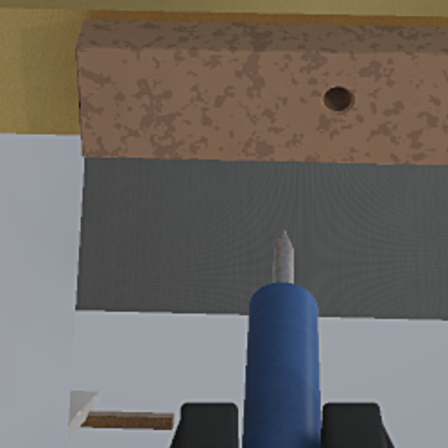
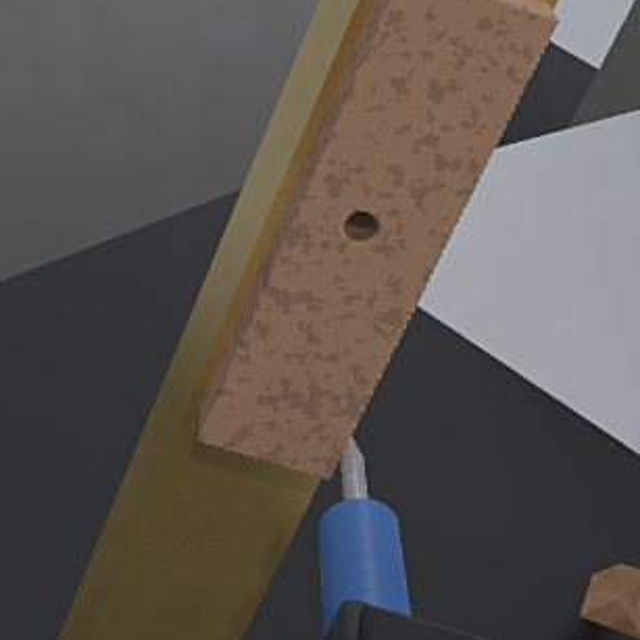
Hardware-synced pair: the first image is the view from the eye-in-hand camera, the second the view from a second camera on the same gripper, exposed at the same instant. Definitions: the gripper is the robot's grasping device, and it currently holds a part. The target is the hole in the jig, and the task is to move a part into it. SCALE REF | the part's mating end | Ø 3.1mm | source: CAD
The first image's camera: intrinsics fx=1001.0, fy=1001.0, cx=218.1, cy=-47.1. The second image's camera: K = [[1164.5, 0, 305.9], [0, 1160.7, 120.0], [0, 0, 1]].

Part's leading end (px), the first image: [284, 231]
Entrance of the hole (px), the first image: [337, 100]
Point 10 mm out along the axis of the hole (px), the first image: [341, 129]
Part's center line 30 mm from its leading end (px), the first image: [282, 382]
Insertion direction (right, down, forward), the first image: [0.03, -0.40, 0.92]
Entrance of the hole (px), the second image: [360, 228]
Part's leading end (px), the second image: [349, 436]
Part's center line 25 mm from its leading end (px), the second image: [363, 580]
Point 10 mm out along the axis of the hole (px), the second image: [364, 259]
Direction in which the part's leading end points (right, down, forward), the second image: [-0.03, -0.45, 0.89]
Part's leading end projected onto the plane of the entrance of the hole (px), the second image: [338, 286]
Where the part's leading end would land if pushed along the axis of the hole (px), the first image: [278, 102]
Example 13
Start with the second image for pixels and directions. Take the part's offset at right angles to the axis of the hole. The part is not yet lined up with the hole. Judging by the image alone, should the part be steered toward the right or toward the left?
Toward the right
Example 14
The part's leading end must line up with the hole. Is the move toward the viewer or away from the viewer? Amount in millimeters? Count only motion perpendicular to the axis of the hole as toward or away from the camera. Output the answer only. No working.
Toward, 11 mm
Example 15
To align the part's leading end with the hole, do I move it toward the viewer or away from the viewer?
Toward
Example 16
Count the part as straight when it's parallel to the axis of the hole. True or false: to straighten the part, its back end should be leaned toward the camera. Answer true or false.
true
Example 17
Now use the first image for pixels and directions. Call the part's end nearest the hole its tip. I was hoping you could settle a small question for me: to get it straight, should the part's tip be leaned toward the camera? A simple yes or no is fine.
No
